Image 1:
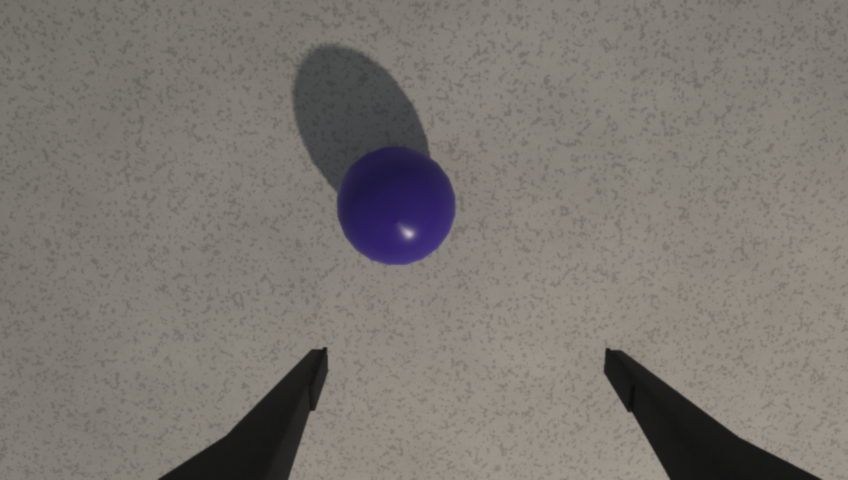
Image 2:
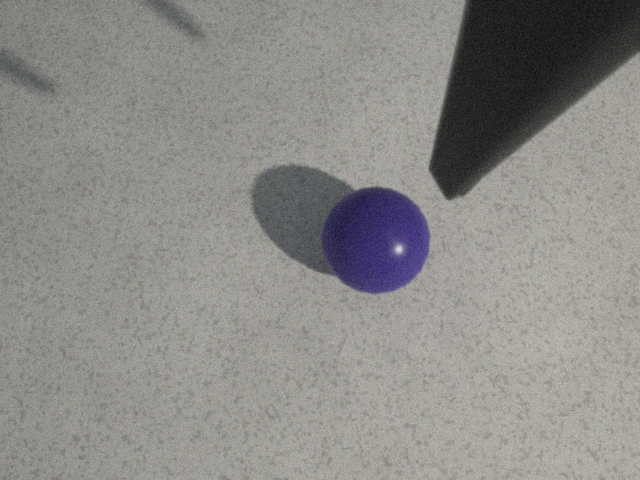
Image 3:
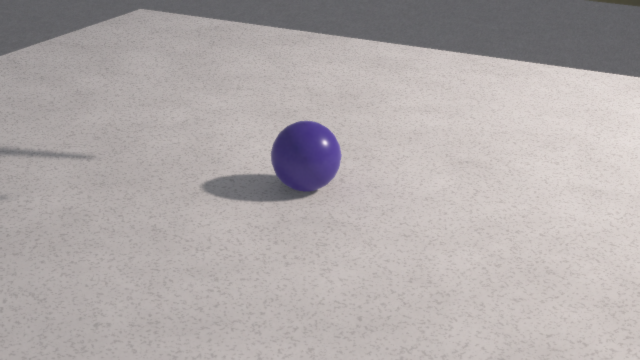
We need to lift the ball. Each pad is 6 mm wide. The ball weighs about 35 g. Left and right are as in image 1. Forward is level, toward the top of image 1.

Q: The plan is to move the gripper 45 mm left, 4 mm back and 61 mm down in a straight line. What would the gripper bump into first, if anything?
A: Nothing
